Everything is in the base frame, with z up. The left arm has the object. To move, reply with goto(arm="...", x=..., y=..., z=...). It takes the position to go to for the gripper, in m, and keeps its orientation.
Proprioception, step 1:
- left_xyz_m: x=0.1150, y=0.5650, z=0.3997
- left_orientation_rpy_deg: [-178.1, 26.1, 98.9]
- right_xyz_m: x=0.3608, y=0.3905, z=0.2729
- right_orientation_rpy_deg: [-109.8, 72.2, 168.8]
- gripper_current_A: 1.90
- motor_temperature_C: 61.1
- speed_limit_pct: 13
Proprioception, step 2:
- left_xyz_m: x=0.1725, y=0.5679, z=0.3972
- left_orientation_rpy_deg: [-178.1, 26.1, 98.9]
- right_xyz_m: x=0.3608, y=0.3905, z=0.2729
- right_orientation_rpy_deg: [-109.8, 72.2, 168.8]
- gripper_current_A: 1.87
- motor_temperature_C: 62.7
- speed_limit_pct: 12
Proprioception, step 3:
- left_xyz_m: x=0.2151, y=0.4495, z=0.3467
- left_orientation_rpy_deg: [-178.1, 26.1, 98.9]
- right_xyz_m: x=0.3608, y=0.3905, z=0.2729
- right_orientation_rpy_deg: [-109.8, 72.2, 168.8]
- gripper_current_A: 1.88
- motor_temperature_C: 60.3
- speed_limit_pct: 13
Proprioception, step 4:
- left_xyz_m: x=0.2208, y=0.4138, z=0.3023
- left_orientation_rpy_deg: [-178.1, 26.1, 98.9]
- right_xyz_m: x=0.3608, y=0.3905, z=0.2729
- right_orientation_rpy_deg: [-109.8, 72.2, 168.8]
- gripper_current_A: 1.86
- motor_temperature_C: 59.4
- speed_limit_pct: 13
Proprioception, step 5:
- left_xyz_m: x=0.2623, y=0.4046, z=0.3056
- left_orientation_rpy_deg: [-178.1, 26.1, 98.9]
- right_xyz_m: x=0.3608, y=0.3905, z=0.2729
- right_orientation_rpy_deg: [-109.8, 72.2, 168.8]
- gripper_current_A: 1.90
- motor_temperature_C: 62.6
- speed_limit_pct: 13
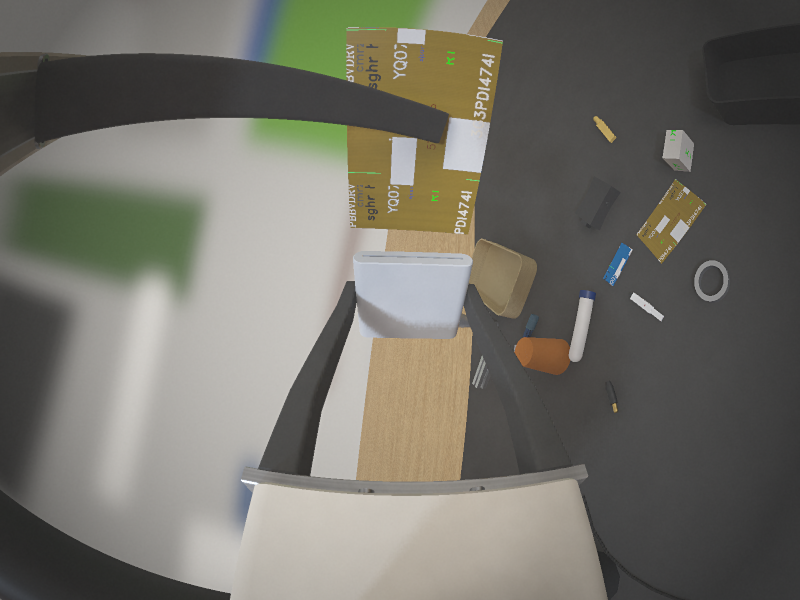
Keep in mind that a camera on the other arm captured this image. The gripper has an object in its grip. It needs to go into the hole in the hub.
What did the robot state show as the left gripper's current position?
x=0.2623, y=0.4046, z=0.3056
